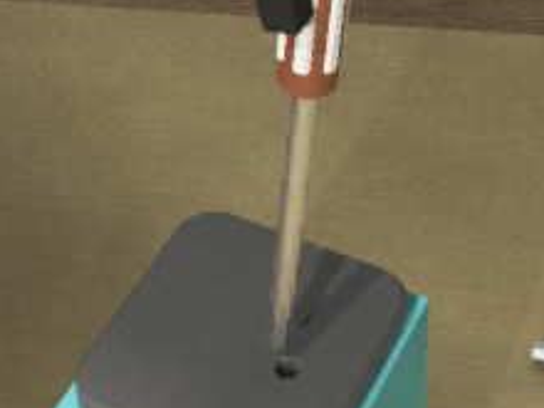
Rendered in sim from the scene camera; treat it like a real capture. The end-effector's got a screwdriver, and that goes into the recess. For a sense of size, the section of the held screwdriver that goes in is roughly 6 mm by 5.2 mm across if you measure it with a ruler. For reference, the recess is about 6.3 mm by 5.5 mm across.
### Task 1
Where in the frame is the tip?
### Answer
[276, 341]
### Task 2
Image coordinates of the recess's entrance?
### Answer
[287, 367]
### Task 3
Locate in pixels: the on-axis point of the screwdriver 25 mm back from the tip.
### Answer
[285, 265]
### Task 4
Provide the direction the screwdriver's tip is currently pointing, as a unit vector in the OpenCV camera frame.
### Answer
[-0.08, 0.88, 0.46]
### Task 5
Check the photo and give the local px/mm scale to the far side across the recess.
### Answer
3.3
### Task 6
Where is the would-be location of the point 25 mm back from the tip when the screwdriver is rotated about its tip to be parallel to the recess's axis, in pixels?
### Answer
[275, 269]
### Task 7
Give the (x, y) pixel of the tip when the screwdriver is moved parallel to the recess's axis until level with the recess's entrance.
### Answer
[277, 363]
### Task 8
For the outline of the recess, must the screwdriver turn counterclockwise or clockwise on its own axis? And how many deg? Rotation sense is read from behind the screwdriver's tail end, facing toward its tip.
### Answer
Can't tell exactly from this view: somewhere between 23° clockwise and 6° counterclockwise. I'd look again from closer, or from another side.
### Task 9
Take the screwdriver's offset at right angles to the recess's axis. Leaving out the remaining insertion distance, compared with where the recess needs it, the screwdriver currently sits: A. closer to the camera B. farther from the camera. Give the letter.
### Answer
B
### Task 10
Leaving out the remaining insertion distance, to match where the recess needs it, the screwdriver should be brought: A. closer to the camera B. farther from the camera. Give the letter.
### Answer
A
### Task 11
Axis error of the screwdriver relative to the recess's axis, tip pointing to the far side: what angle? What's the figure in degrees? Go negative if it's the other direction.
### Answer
-3
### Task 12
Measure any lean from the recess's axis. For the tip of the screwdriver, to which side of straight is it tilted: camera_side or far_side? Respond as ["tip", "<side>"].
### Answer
["tip", "camera_side"]
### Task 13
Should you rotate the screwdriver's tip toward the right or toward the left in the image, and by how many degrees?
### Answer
Toward the right, 6°
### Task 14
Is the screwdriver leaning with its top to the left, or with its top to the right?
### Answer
Top to the right
